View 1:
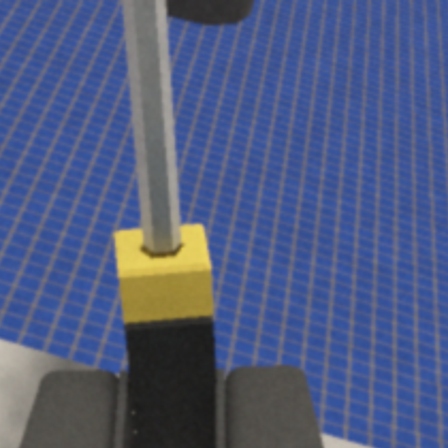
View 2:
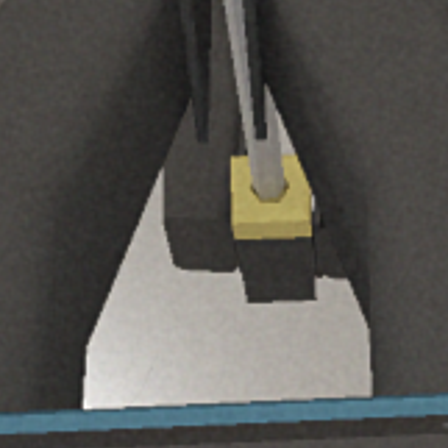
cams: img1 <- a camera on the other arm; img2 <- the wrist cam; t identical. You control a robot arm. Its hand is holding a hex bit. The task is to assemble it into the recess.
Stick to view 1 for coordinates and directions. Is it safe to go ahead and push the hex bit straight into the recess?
Yes. It's lined up and straight, so slide it straight in.
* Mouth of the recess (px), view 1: (161, 246)
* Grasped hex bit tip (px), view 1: (162, 245)
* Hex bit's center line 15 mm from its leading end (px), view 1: (148, 63)
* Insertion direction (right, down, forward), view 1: [0.01, 0.75, 0.67]
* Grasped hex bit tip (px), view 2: (269, 185)
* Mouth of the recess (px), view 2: (270, 186)
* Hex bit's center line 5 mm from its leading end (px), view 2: (266, 164)
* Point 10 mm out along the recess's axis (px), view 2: (264, 143)
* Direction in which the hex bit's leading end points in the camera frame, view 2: [0.01, 0.46, 0.89]
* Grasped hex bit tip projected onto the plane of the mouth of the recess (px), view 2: (269, 186)
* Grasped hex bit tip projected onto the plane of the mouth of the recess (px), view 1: (162, 246)
